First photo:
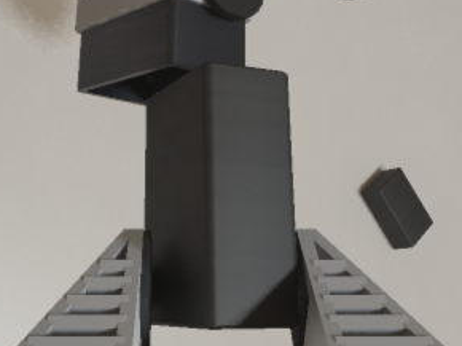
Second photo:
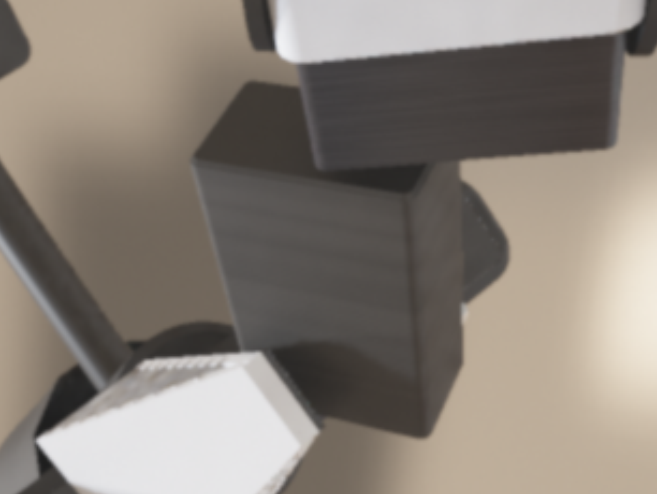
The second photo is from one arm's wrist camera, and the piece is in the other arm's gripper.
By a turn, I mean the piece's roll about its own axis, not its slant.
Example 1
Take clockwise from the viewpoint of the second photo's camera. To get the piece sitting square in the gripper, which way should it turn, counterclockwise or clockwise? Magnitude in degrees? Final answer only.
clockwise, 24°
